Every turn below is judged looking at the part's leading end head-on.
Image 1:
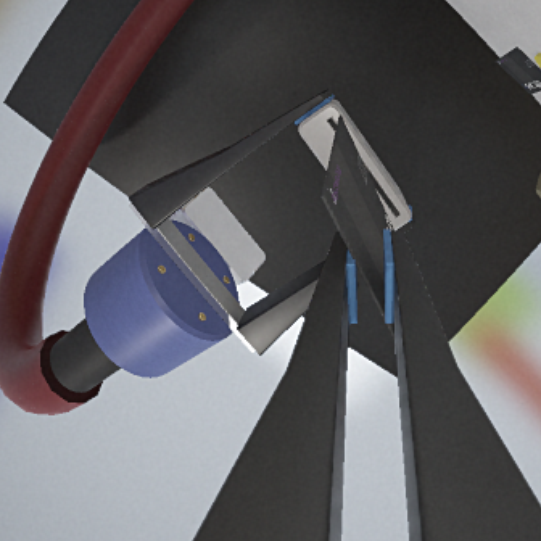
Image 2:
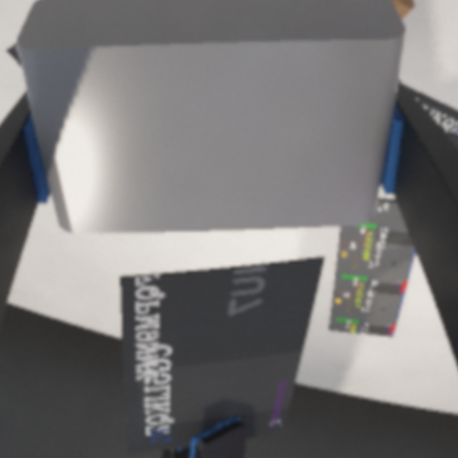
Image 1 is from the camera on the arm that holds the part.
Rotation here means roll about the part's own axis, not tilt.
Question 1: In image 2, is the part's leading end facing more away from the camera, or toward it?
toward
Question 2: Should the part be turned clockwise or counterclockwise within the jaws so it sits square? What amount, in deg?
22.5° counterclockwise
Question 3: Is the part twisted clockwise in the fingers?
yes
